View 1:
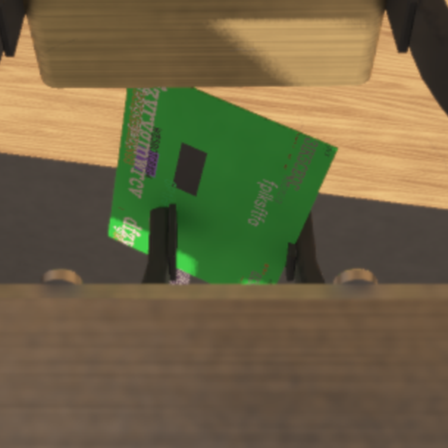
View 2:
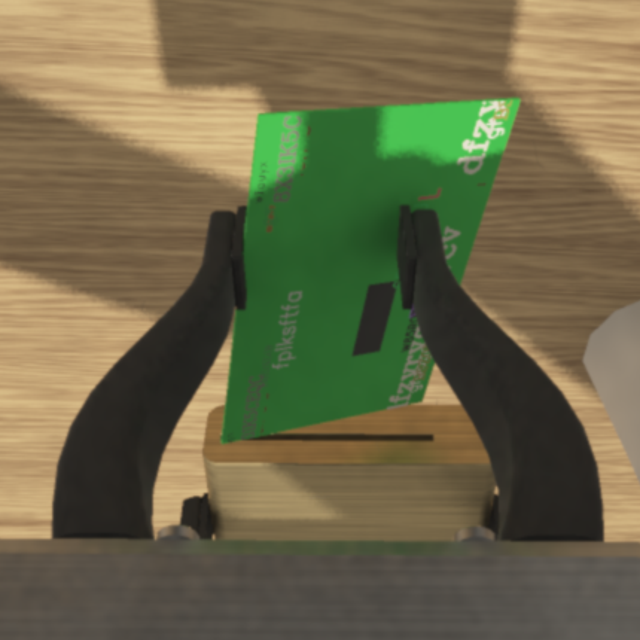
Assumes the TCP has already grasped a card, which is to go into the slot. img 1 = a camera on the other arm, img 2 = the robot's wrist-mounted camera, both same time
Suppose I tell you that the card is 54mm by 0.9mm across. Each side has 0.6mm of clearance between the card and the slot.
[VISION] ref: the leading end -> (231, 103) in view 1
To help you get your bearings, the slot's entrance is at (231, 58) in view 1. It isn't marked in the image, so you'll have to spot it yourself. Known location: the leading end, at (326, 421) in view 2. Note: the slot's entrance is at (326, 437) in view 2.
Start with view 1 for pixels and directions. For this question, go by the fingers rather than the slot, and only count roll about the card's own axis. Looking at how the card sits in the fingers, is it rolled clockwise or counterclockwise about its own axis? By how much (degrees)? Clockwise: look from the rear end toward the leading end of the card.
counterclockwise, 23°

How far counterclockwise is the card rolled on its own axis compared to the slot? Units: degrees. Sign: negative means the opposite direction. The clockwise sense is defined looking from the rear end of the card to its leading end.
23

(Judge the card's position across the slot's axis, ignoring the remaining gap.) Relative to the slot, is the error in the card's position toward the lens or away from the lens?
Toward the lens

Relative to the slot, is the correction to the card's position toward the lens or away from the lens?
Away from the lens

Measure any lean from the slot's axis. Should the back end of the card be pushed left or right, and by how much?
Right, 9°

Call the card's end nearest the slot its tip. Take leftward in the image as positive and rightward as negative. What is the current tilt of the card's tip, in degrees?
-9°
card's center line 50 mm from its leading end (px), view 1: (201, 211)
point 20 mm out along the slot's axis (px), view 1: (230, 110)
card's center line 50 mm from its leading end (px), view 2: (362, 261)
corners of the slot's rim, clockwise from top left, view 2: (221, 433), (432, 434), (433, 440), (221, 440)
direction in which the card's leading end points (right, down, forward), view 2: [-0.13, 0.79, 0.61]
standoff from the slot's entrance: 0.011 m
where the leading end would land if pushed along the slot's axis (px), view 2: (326, 451)
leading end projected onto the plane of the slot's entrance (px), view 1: (232, 73)

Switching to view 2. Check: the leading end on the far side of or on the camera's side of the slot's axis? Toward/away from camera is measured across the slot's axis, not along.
camera's side

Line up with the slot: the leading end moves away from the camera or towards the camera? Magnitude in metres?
away, 0.005 m
